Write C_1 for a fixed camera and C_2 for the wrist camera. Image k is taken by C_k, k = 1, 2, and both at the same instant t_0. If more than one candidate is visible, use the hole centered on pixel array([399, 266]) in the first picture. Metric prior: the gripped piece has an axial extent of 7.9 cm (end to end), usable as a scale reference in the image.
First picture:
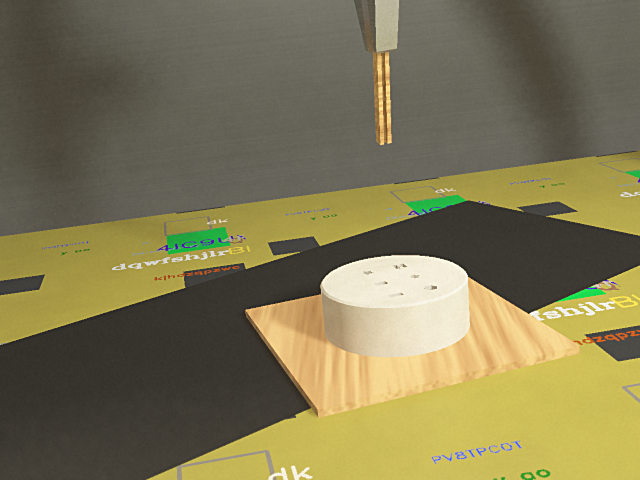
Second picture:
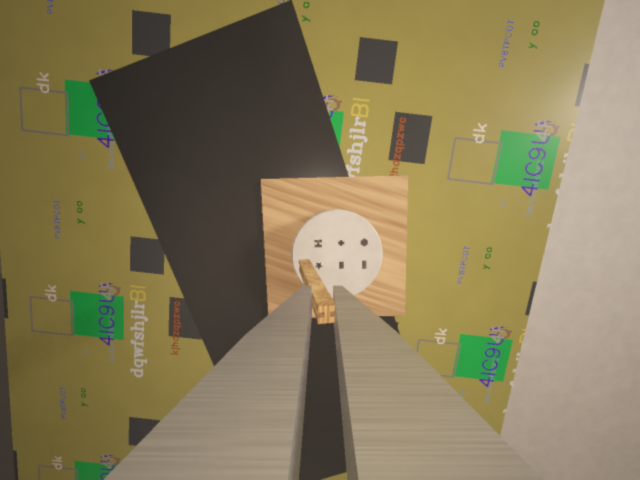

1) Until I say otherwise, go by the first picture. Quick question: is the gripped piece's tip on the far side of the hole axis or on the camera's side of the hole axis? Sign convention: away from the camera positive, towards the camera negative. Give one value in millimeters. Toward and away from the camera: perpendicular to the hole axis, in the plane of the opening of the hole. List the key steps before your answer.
Tip at (383, 141), hole at (399, 266)
Gap along the axis ≈ 84.7 mm
Pushed straight in, it lands at (392, 263)
Its miss has a component of 3.6 px away from the camera
Scale that way ≈ 0.48 px/mm
Offset = 3.6 / 0.48 = 7.5 mm
Answer: 7.5

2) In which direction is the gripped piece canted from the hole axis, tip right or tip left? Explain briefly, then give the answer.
Tip at (383, 141)
50 mm back along its center line: (381, 68)
If it were straight, that would be at (378, 65)
The difference has a component of 2.7 px right
At about 1.58 px/mm, that's 2.7 / 1.58 = 1.7 mm
Its rear end leans asin(1.7 / 50) = 2° that way, so its tip points left
Answer: left

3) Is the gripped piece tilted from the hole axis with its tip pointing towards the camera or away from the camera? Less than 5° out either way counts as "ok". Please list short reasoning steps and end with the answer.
If it were straight, the gripped piece would be seen about 79° from end-on
It's seen about 68° from end-on
Its rear end leans 79 - 68 = 11° towards the camera, so its tip points away from the camera
Answer: away

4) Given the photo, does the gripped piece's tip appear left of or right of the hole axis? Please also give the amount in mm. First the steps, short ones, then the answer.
Tip at (383, 141), hole at (399, 266)
Gap along the axis ≈ 84.7 mm
Pushed straight in, it lands at (392, 263)
Its miss has a component of 7.4 px left
Scale that way ≈ 1.47 px/mm
Offset = 7.4 / 1.47 = 5.0 mm
Answer: 5.0 mm left

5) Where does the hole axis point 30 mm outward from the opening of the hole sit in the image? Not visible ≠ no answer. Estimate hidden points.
(397, 223)

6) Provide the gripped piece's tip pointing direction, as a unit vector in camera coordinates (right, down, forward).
[0.07, 0.88, 0.48]

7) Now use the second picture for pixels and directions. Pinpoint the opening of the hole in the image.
(318, 243)

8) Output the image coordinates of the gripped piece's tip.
(304, 264)

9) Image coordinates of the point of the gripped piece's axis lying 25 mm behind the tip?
(309, 275)

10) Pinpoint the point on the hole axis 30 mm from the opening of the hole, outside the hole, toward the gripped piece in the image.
(317, 248)

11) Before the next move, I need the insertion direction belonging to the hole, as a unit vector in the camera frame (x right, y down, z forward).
[0.01, -0.14, 0.99]

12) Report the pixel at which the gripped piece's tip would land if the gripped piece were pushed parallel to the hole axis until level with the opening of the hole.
(309, 245)
